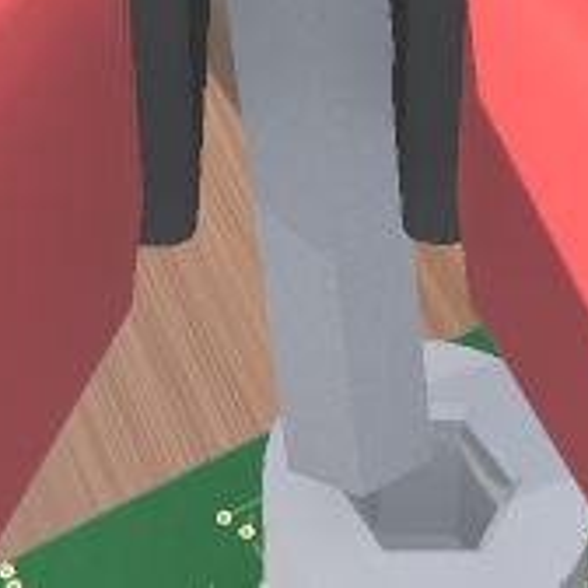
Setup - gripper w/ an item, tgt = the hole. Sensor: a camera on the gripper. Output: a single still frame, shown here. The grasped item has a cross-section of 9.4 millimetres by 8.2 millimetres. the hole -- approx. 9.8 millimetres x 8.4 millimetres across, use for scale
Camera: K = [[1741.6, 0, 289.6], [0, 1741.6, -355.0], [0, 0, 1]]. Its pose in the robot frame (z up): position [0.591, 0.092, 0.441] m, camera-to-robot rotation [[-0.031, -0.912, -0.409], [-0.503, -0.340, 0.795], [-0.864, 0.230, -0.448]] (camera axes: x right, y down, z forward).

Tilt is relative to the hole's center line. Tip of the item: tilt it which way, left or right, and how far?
6.5° to the left
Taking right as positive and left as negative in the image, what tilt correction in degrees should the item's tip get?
-6.5°
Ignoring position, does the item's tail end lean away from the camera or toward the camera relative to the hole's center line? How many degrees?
Away, 7.6°
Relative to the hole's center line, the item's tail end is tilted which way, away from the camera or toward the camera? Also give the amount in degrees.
Away, 7.6°
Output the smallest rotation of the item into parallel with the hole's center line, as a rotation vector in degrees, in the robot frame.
[0, 1, -10]
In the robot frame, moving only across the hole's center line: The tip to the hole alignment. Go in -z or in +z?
-z
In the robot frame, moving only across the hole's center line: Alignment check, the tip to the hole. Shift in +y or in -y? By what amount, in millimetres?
-y, 2.3 mm
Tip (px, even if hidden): [360, 440]
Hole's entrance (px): [428, 474]
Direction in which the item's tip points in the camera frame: [0.10, 0.94, 0.32]
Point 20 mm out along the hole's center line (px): [441, 217]
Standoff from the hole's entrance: 2.4 mm
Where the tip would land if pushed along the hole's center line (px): [359, 469]
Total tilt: 10.0°
